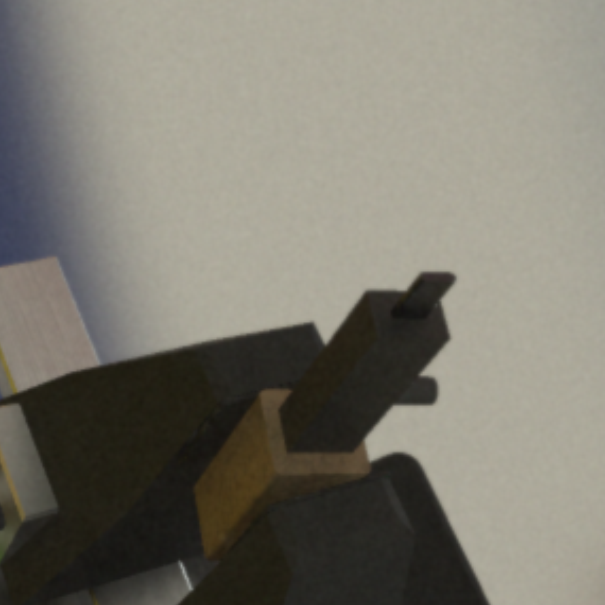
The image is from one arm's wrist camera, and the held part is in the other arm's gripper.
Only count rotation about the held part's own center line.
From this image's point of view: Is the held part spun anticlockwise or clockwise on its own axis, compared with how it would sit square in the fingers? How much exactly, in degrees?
Clockwise, 15°
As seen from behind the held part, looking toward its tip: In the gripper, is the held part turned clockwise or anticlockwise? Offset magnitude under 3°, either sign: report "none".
Anticlockwise
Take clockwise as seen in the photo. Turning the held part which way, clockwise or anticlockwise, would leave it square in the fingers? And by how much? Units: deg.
Anticlockwise, 15°
